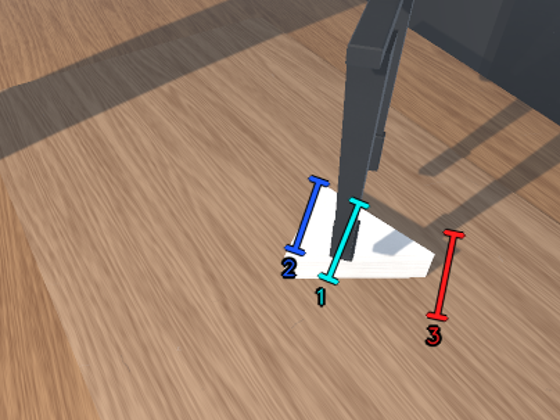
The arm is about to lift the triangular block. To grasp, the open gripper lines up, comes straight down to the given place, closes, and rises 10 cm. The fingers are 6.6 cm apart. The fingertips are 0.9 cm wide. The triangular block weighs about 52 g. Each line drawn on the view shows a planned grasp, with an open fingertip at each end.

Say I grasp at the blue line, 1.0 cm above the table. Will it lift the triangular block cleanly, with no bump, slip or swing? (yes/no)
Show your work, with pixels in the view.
Open fingertips: (294, 250) and (319, 181)
Way in: a finger hits the triangular block at (301, 246).
Answer: no
